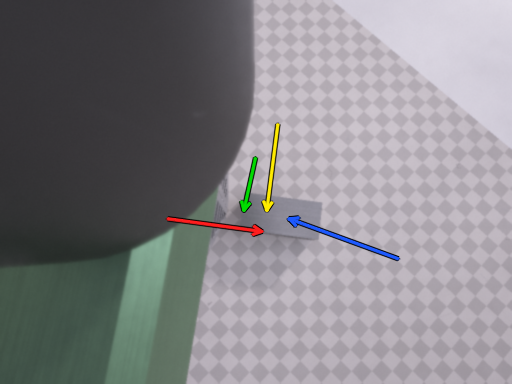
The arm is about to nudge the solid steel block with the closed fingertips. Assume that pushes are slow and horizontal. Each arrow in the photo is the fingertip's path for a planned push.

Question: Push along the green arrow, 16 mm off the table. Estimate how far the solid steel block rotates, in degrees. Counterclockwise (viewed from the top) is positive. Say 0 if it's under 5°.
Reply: 31
